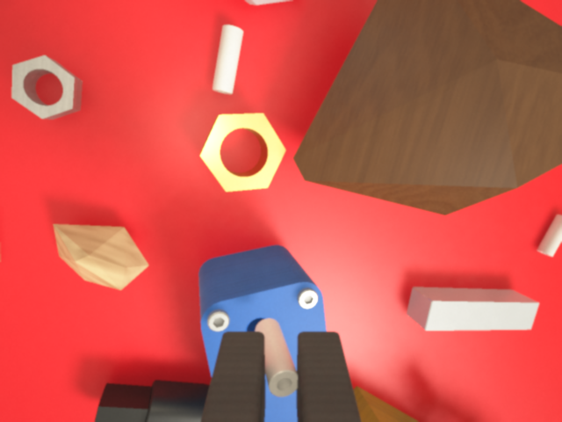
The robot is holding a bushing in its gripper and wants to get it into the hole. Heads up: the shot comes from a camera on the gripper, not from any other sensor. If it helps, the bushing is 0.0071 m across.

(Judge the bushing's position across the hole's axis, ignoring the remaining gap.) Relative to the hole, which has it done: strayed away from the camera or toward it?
toward
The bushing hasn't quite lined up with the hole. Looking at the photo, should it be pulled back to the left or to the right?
It should be pulled back to the left.
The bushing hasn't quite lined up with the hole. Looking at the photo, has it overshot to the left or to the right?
It has overshot to the right.
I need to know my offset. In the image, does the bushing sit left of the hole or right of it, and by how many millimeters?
Right of it, 2.3 mm
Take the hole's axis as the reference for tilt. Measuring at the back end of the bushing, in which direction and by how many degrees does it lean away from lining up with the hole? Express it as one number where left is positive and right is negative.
+2°
